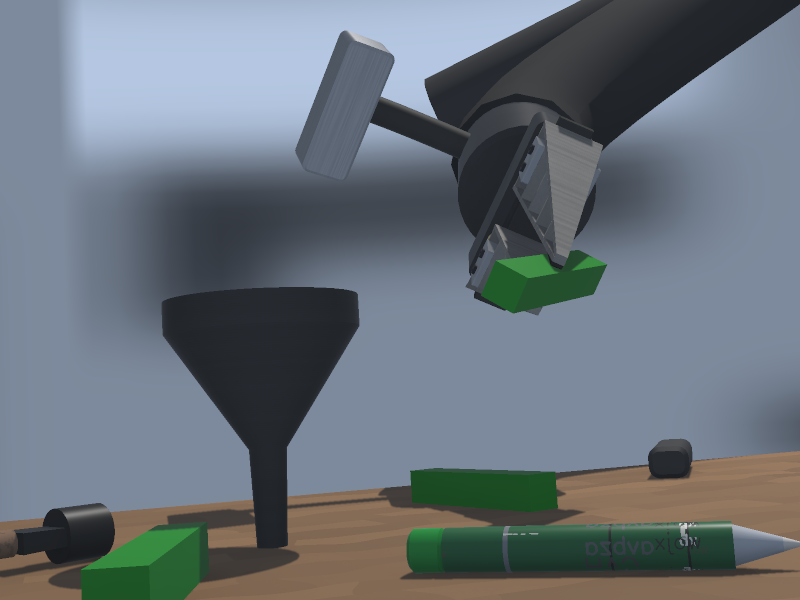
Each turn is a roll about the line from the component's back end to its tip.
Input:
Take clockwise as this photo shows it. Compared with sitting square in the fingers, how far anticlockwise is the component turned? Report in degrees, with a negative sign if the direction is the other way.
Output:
4
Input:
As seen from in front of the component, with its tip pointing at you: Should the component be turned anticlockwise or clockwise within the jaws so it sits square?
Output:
Clockwise
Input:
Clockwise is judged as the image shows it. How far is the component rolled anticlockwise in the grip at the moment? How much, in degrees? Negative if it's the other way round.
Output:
4
